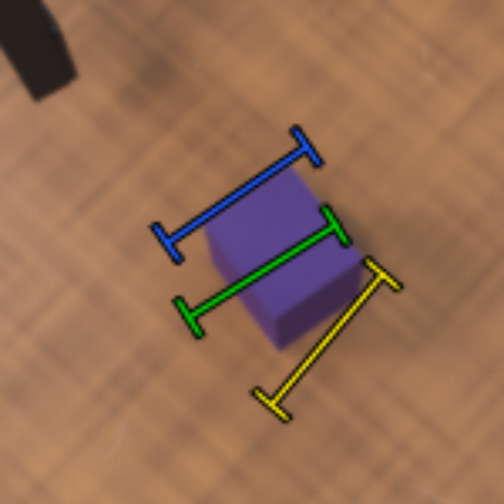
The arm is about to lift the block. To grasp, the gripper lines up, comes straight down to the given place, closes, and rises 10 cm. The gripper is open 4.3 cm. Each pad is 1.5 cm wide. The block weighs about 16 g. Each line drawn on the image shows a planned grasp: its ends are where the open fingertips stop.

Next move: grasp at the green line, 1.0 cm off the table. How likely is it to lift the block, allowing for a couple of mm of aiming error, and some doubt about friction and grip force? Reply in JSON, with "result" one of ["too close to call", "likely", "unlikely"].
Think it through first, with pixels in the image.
Open fingertips: (188, 317) and (335, 225)
Way in: clear.
The fingers overlap it by 1.3 cm from their tips.
Width at the pads: 2.5 cm
Once gripped, the pads press on it head-on.
Weight: about 16 g
Center of mass: (284, 261), 0.1 cm horizontally from the middle of where it's gripped
The pads can hold that.
Answer: {"result": "likely"}
